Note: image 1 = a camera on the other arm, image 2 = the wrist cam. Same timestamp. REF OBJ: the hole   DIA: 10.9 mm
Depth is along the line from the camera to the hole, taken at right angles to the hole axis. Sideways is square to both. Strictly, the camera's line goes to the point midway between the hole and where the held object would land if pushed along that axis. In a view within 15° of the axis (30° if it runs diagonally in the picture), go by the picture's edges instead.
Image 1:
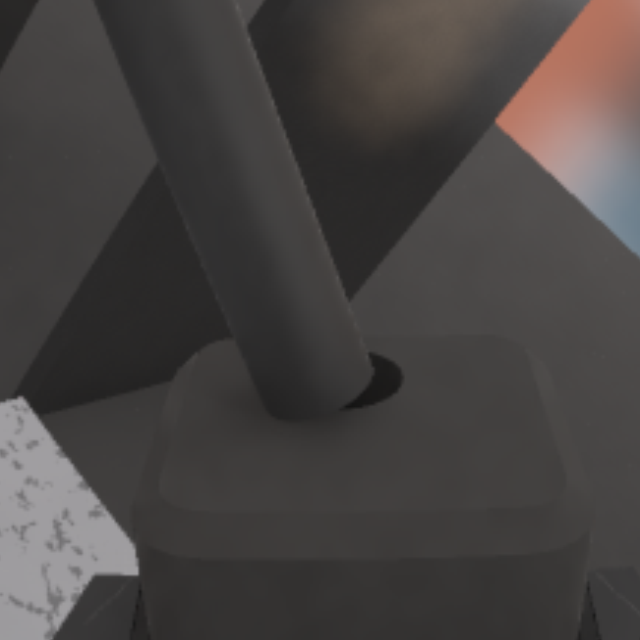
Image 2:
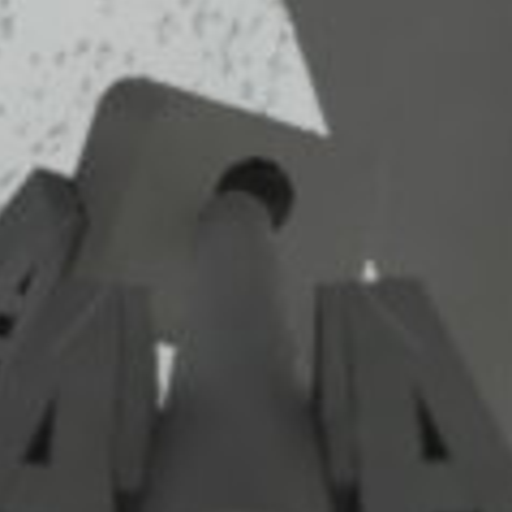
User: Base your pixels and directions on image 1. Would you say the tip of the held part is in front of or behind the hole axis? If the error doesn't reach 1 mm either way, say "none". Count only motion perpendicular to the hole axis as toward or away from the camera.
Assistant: in front

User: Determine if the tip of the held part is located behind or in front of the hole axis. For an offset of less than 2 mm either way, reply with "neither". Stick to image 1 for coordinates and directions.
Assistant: in front

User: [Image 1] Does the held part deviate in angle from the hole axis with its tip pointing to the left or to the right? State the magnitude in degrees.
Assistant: right, 17 degrees

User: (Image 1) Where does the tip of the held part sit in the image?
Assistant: (317, 386)

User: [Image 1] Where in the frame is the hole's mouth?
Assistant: (341, 377)

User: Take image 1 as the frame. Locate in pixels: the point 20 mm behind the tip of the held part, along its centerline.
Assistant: (231, 171)

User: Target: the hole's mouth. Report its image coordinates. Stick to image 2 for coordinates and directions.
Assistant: (254, 198)

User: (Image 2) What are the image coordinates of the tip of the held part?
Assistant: (234, 228)

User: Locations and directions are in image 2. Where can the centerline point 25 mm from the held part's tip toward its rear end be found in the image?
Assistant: (234, 258)

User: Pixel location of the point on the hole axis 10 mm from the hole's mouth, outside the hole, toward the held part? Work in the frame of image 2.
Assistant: (279, 211)

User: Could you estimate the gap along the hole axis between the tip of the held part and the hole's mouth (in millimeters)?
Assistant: 2 mm

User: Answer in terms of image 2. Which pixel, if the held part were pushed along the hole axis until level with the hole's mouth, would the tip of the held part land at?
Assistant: (230, 225)

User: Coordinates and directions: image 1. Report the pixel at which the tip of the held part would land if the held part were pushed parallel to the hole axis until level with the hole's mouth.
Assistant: (318, 402)

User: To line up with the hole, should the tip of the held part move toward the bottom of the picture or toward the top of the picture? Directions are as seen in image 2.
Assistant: up

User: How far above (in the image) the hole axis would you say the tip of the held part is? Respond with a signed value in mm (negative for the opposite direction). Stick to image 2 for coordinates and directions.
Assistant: -5
